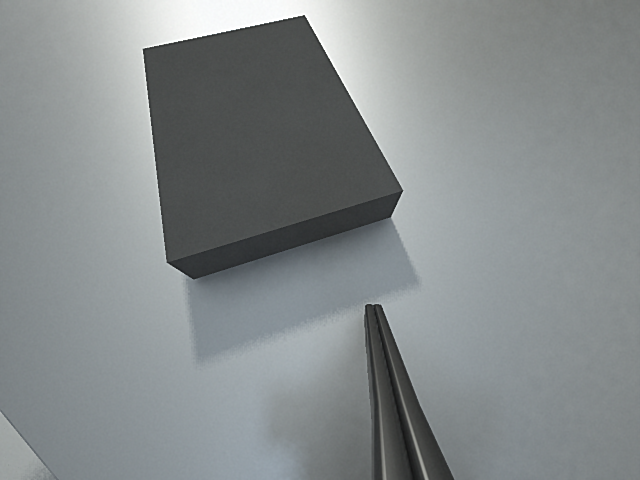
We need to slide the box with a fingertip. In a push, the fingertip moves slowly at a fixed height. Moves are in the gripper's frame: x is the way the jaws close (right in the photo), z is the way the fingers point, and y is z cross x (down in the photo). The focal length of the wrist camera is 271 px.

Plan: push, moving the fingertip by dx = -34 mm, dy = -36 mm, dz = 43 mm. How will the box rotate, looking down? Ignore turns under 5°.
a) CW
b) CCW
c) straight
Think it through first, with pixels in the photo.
The push goes from (372, 311) to (304, 208).
In the photo, it goes mostly up.
The center of mass is at (257, 126). Projected to the push's height, it's at (260, 135).
The push's line passes through the center of mass.
Pushing up, through the center of mass, slides it with almost no turn.
Answer: c

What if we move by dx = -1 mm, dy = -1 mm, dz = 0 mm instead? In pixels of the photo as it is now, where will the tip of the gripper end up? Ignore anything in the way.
(370, 309)
